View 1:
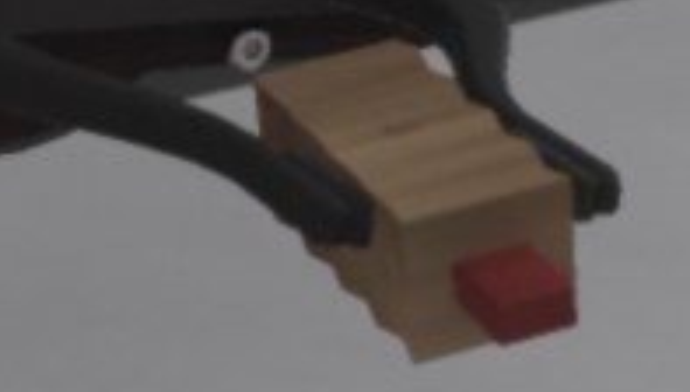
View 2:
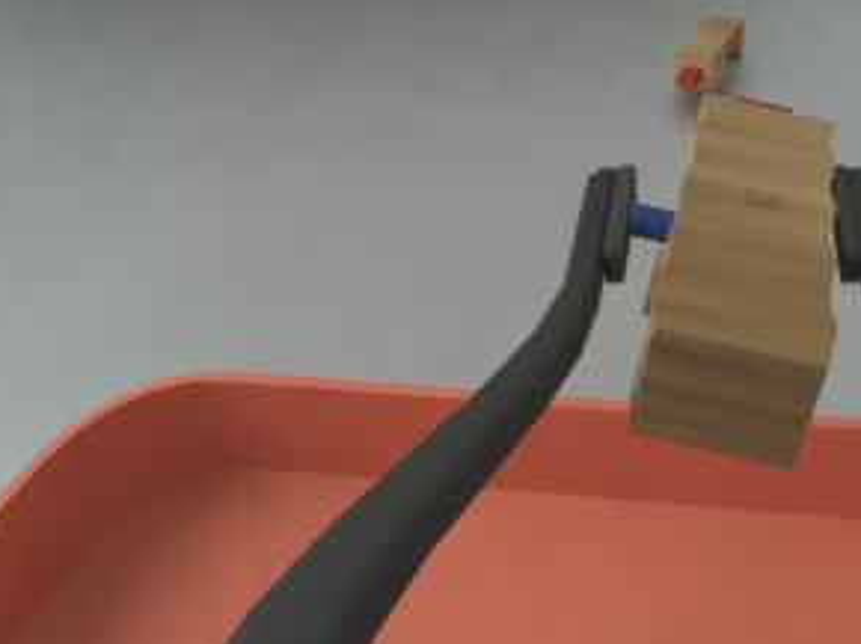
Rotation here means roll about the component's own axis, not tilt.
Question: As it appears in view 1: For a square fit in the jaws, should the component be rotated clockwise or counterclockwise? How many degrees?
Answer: 12 deg clockwise
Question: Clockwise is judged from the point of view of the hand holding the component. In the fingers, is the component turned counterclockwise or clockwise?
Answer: clockwise
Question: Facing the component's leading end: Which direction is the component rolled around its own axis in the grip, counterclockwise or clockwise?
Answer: counterclockwise
